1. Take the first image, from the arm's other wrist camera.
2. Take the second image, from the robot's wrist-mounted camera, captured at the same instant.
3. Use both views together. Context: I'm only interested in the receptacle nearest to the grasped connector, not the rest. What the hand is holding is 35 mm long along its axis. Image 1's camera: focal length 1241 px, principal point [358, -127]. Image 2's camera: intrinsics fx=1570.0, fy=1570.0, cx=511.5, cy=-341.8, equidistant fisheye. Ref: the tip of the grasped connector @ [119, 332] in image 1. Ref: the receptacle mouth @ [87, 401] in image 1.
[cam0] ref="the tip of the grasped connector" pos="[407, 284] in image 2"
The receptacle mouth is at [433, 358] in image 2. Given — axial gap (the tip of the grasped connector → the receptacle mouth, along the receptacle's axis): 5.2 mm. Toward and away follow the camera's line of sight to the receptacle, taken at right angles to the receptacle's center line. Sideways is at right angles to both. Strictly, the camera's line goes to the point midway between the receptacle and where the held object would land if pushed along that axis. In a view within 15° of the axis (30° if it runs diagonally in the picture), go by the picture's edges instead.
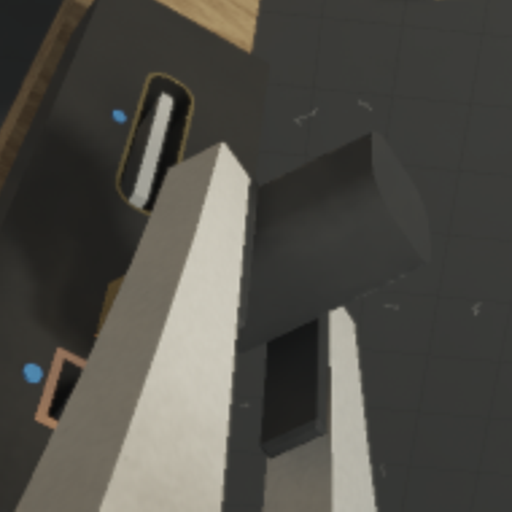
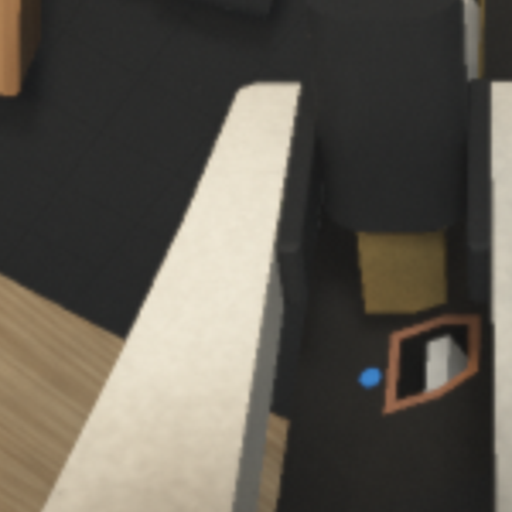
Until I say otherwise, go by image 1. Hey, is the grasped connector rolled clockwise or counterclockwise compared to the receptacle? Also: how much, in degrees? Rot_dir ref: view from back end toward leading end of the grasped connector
1° counterclockwise
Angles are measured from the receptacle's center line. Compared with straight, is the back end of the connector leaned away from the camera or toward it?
Away from the camera
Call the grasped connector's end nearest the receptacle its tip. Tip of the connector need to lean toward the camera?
No
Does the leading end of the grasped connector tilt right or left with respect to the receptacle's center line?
left
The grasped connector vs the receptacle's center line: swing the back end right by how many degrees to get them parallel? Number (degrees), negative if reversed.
-26
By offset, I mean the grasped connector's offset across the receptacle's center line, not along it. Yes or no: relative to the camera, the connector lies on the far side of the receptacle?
Yes
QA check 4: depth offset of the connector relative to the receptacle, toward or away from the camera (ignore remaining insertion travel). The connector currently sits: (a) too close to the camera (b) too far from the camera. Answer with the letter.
b
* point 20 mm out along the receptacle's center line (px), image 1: [183, 270]
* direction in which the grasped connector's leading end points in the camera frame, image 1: [-0.87, 0.47, 0.17]
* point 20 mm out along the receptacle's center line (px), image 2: [317, 217]
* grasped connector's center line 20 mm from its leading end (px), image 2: [394, 118]
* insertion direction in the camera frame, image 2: [0.47, 0.82, 0.32]
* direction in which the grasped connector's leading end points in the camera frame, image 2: [0.02, 0.93, 0.36]
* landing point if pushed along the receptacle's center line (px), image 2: [434, 318]
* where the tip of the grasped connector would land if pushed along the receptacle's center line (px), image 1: [96, 364]
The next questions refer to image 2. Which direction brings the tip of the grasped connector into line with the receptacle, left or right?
left
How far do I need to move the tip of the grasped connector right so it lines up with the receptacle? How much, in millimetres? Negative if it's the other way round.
-3
